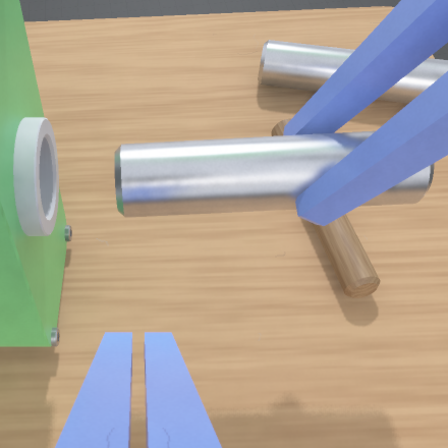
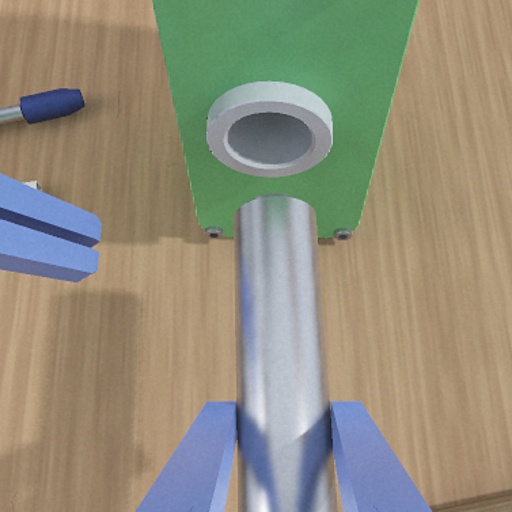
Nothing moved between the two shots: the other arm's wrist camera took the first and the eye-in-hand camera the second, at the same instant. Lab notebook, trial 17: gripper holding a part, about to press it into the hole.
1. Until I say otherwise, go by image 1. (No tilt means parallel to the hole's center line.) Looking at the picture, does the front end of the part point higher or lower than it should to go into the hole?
lower
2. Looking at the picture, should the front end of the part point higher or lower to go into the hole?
higher
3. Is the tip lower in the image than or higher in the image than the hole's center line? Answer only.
Lower
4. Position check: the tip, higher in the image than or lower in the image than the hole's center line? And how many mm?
Lower, 1.3 mm
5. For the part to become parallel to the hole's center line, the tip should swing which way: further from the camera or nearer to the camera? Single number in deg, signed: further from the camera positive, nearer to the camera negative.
1
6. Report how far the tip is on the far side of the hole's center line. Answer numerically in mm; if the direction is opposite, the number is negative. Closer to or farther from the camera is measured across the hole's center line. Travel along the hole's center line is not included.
3.5
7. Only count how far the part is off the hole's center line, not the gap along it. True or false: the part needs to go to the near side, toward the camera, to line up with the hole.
True
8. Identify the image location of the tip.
(116, 181)
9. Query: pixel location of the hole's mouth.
(48, 177)
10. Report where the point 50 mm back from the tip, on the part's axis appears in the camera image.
(283, 173)
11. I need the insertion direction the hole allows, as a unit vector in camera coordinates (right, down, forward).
[-1.00, 0.00, 0.04]
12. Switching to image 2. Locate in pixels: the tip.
(274, 212)
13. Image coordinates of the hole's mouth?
(269, 142)
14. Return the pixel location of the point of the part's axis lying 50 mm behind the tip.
(282, 393)
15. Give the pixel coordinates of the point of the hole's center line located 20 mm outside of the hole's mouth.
(269, 205)
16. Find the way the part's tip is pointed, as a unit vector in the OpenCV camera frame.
[-0.04, -0.92, 0.39]
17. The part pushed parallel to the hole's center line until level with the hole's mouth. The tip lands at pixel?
(275, 150)
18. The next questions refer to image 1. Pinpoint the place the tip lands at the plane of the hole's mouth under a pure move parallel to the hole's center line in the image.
(50, 181)
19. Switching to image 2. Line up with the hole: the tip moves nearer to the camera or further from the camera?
Nearer
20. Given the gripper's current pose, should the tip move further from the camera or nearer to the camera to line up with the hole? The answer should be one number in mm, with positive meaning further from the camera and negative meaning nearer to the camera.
-3.5
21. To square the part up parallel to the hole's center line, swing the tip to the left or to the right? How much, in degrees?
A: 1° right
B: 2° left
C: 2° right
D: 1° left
C
